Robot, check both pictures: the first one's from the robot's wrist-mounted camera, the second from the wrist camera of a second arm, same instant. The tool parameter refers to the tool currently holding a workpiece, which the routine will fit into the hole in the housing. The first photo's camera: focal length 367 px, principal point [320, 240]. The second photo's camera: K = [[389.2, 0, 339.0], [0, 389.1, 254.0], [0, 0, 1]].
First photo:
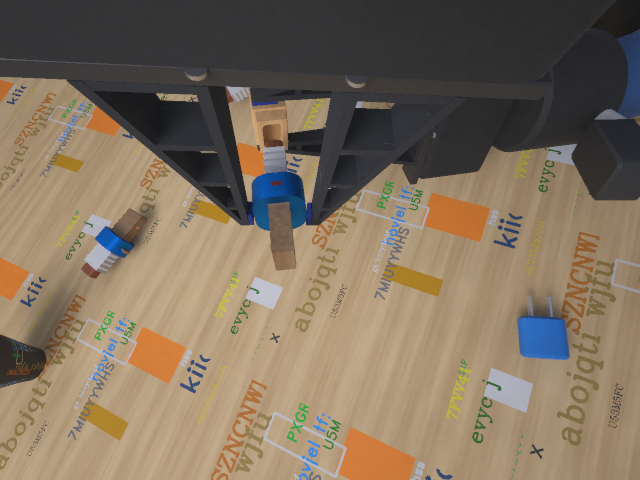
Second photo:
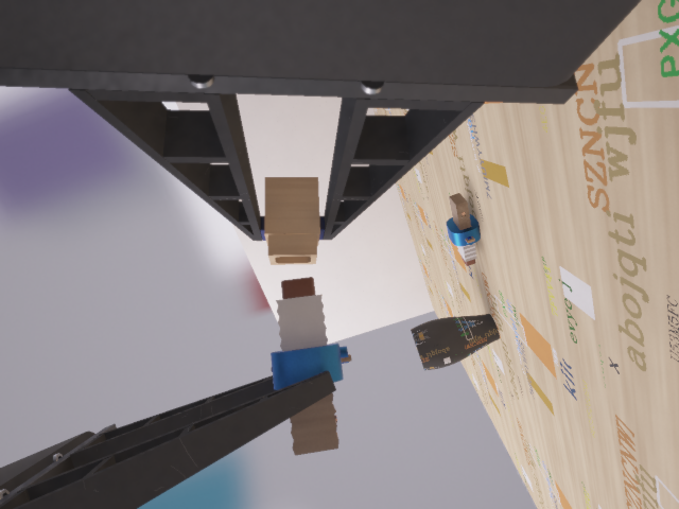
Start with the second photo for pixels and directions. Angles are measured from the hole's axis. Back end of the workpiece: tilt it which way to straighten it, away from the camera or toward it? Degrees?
Toward the camera, 4°
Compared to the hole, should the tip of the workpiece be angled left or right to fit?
Right.
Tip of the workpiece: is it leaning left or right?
Left.
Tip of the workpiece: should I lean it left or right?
Right.
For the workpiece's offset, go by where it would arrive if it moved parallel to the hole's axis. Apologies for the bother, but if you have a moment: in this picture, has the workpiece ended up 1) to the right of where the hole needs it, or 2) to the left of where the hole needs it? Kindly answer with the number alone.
1
